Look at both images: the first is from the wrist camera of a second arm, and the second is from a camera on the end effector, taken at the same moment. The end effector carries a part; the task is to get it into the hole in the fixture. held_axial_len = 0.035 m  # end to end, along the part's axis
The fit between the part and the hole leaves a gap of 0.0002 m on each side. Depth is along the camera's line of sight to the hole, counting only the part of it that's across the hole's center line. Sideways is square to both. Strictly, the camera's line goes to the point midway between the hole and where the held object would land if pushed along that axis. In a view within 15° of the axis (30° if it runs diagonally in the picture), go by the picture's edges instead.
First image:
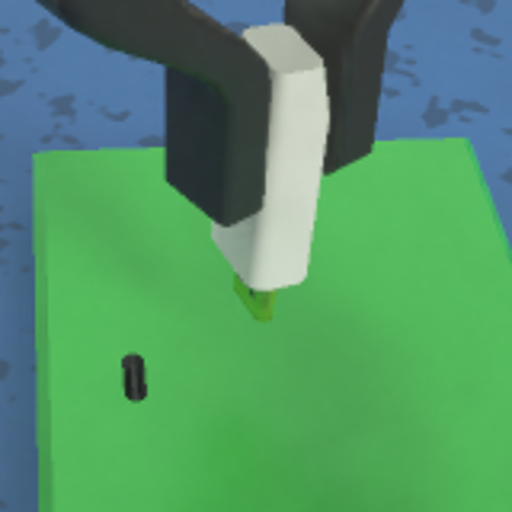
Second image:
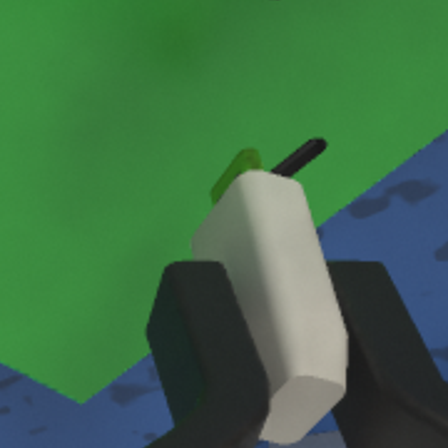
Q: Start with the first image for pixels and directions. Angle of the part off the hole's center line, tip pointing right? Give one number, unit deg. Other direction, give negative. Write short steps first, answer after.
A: Tip at [252, 303]
30 mm back along its center line: [277, 89]
If it were straight, that would be at [269, 98]
The difference has a component of 8.0 px right
At about 9.19 px/mm, that's 8.0 / 9.19 = 0.9 mm
Its tail end leans asin(0.9 / 30) = 2° that way, so its tip points left
=> -2

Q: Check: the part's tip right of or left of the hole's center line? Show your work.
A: Tip at [252, 303], hole at [134, 377]
Gap along the axis ≈ 11.7 mm
Pushed straight in, it lands at [246, 370]
Its miss has a component of 112.1 px right
Scale that way ≈ 7.75 px/mm
Offset = 112.1 / 7.75 = 14.5 mm
=> right

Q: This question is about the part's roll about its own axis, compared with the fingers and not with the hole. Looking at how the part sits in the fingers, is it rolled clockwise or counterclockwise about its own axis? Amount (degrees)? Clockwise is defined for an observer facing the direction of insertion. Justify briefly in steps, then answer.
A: Across its tip, its midline runs from [243, 305] to [261, 301]
Square in the fingers, that would run from [244, 306] to [260, 299]
So it's rolled about 15° clockwise
=> 15° clockwise

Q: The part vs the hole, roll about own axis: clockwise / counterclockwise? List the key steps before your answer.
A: Across its tip, its midline runs from [243, 305] to [261, 301]
Matched to the hole, that would run from [242, 303] to [262, 303]
So it's rolled about 18° counterclockwise
=> counterclockwise

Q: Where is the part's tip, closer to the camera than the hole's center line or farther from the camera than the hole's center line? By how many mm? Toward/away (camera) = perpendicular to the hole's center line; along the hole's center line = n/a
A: 2.2 mm farther

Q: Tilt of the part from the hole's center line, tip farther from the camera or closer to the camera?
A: closer

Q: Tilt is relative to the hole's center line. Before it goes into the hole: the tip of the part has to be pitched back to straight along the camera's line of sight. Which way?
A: Away from the lens

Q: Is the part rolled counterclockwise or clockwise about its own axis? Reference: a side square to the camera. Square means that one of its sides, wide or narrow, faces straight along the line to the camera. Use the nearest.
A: counterclockwise
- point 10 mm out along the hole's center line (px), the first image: [134, 320]
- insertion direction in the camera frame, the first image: [-0.01, 0.70, 0.71]
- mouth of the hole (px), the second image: [296, 161]
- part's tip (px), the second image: [234, 172]
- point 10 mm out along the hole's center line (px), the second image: [318, 214]
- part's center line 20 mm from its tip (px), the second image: [266, 298]
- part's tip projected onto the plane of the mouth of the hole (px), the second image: [211, 110]
